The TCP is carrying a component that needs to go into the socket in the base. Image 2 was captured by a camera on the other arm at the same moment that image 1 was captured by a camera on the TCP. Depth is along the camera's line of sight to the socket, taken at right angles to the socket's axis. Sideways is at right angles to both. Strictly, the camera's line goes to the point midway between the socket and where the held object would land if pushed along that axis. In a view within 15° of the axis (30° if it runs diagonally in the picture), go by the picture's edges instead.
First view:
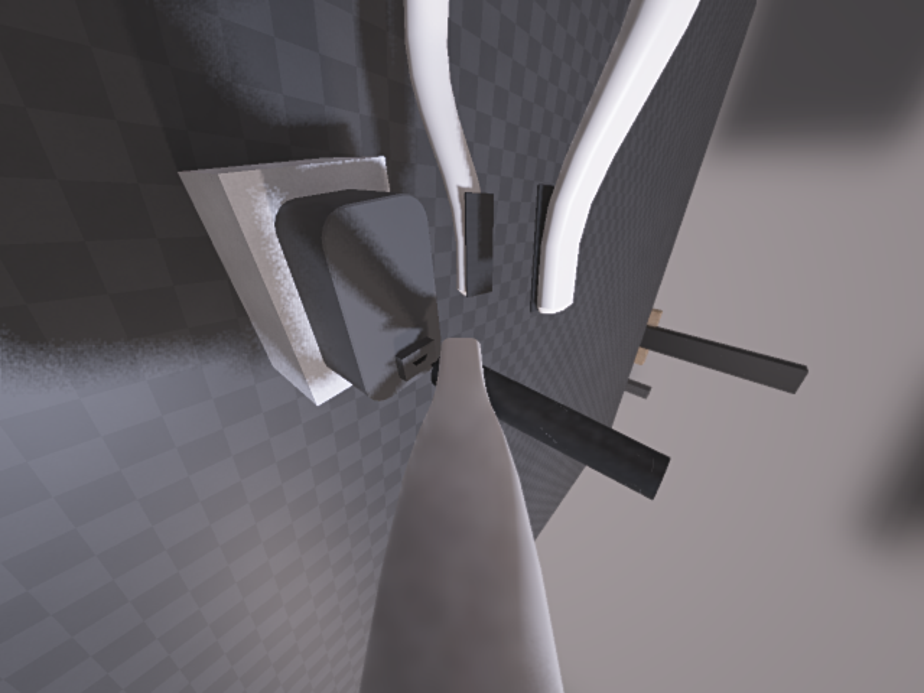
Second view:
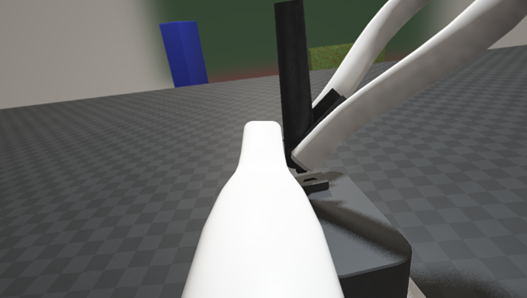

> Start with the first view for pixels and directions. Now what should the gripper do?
Roll the component 5.1 degrees anticlockwise, as seen from its tail end. Shift the component 1.4 mm toward the bottom of the picture and 3.0 mm toward the viewer. Then guide it straight in.
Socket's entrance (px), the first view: (420, 360)
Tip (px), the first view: (434, 363)
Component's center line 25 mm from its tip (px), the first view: (492, 392)
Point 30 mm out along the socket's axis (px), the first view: (489, 396)
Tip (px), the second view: (301, 172)
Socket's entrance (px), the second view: (309, 179)
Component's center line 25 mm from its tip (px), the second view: (297, 121)
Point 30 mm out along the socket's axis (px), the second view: (305, 118)
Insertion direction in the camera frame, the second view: [0.12, 0.91, 0.40]
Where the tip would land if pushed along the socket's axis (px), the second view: (302, 179)
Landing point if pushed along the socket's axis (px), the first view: (427, 359)
